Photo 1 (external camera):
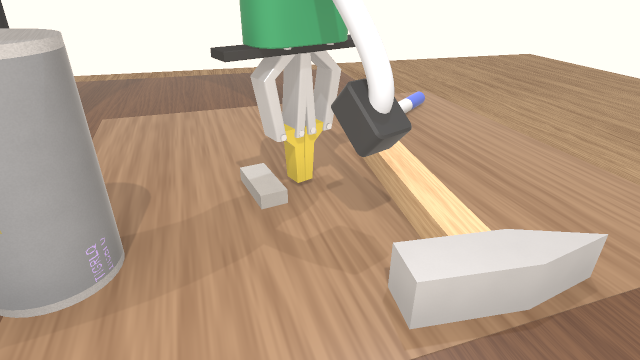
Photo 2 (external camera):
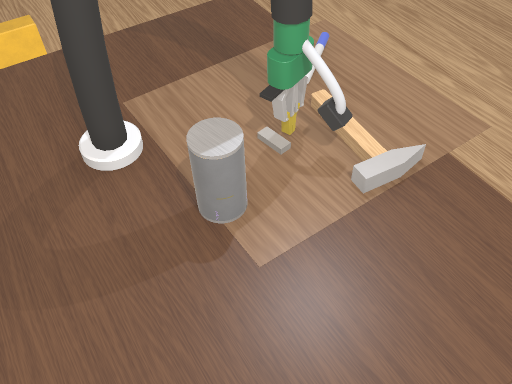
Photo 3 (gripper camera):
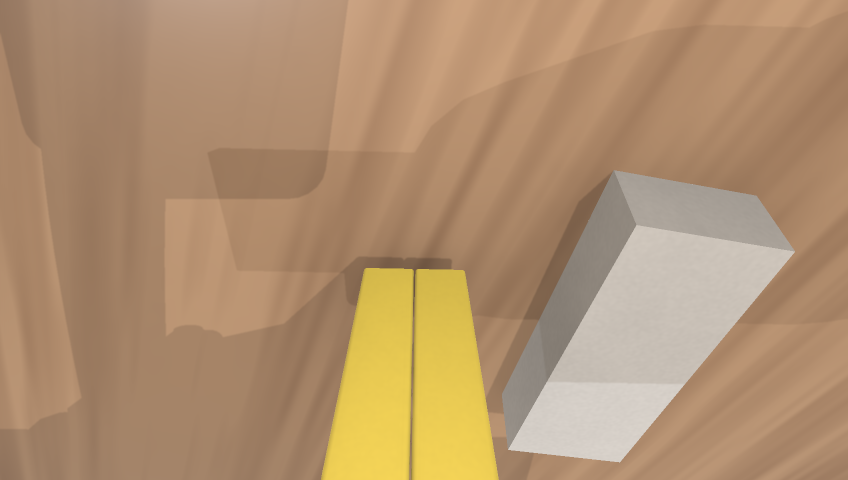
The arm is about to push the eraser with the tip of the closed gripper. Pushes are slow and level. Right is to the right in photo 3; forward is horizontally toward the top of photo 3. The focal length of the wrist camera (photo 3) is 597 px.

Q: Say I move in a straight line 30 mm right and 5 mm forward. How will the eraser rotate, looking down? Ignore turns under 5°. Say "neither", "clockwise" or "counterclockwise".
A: clockwise

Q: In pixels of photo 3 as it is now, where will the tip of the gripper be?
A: (631, 282)

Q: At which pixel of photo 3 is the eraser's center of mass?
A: (617, 338)

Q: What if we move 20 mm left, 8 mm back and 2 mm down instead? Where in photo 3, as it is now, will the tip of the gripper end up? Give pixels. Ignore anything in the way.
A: (284, 335)

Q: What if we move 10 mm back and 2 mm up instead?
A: (414, 362)

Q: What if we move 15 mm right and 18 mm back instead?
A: (506, 380)
